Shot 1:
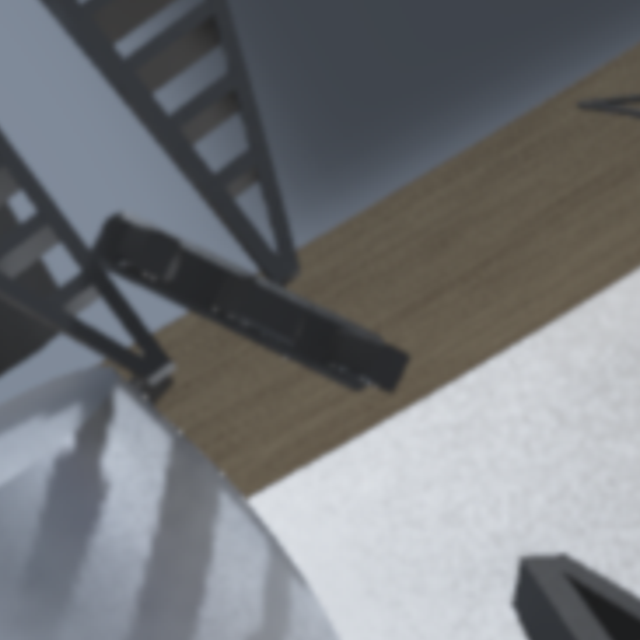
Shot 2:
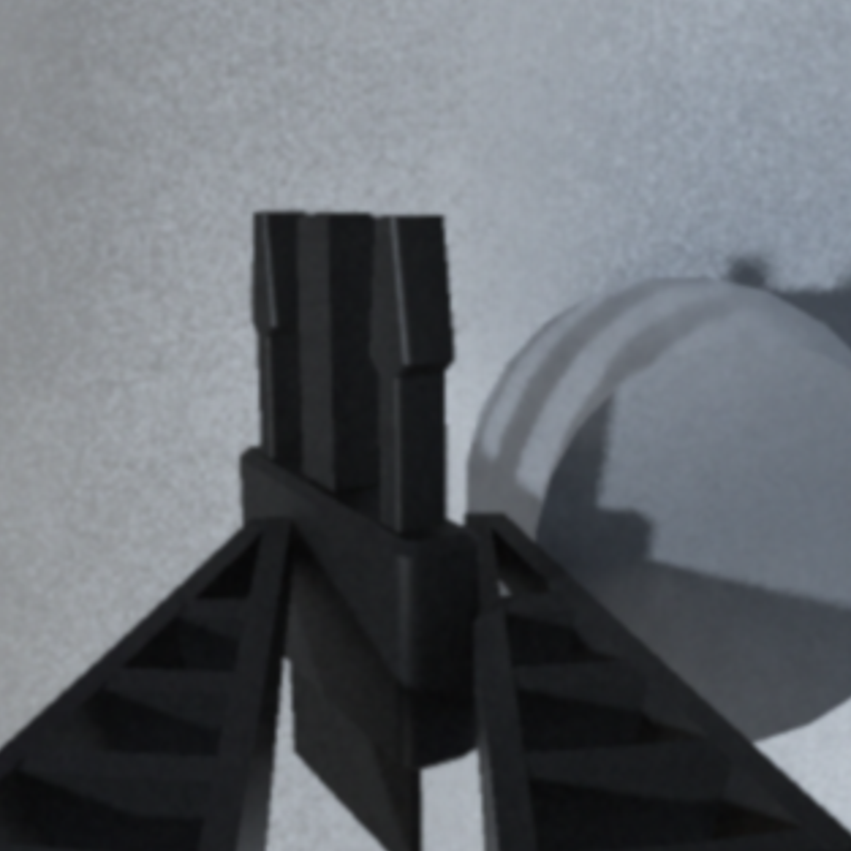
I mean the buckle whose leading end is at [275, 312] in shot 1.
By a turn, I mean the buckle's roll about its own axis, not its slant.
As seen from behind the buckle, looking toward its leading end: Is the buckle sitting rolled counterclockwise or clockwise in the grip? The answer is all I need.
Clockwise
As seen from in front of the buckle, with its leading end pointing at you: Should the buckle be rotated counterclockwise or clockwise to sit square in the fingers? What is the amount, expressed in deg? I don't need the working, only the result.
Clockwise, 28°
